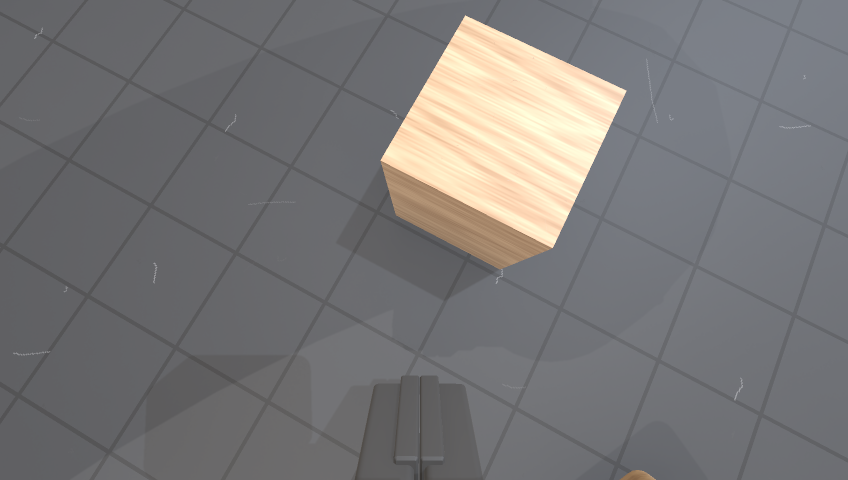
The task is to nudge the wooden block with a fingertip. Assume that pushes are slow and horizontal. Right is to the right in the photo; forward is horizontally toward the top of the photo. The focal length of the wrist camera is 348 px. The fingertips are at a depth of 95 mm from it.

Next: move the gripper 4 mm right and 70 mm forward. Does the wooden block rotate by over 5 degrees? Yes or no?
Yes

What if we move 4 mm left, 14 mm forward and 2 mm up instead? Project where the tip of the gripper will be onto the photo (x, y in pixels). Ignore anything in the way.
(404, 344)
